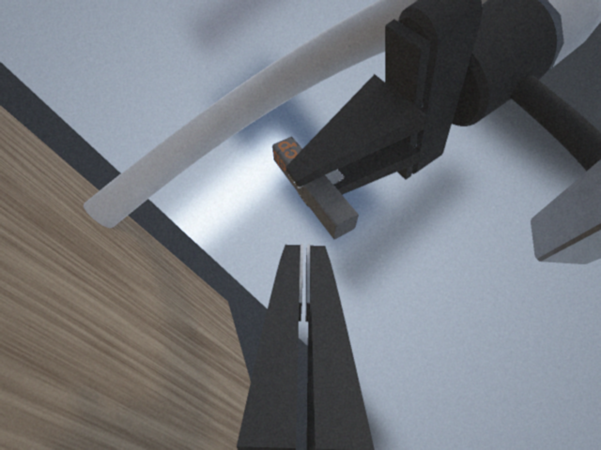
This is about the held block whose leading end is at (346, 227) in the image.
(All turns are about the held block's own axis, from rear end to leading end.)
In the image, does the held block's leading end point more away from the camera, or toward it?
toward
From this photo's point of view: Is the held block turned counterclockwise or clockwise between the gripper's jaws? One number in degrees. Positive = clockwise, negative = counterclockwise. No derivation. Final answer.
16.2
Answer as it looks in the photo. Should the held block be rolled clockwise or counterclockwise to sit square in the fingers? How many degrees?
16.2° counterclockwise
